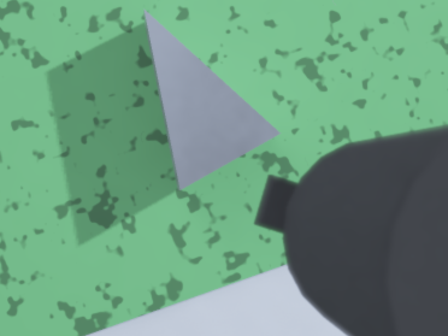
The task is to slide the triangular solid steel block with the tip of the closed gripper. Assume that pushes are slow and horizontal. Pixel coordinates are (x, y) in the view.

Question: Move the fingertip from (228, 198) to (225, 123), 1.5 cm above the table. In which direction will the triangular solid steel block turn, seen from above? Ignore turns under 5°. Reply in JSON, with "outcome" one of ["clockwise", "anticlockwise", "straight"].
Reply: {"outcome": "anticlockwise"}
